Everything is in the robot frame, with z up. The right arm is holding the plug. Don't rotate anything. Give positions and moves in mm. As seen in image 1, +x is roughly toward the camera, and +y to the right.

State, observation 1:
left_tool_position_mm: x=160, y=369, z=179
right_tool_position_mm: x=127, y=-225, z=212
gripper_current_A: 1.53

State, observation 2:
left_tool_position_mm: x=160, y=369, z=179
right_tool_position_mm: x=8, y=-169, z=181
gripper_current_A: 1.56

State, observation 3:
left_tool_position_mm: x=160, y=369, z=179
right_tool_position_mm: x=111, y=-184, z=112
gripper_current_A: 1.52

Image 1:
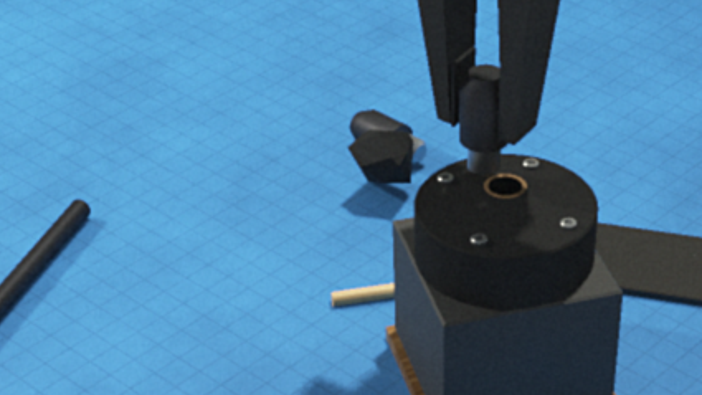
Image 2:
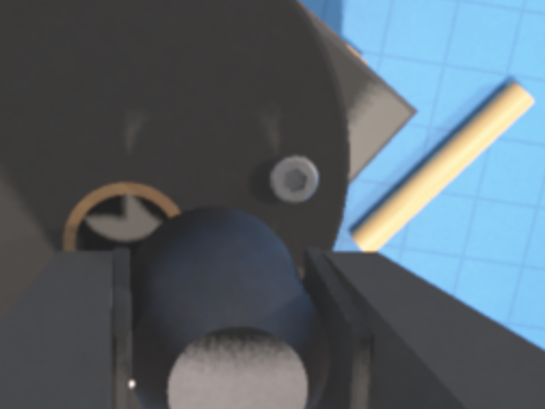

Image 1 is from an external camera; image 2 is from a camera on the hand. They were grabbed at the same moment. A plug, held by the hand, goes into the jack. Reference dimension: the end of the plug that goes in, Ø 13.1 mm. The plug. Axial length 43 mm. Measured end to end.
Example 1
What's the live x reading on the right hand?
111
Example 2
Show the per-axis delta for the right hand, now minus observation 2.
x=103, y=-15, z=-69
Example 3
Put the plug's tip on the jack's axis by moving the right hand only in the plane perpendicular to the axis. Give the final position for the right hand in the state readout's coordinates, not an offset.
x=117, y=-176, z=112
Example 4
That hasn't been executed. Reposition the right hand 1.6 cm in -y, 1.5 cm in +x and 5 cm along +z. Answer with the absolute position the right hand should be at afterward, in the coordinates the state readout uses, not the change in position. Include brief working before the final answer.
Now at x=111, y=-184, z=112
Move by x=15, y=-16, z=50
x: 111 + 15 = 126
y: -184 - 16 = -200
z: 112 + 50 = 162
So: x=126, y=-200, z=162
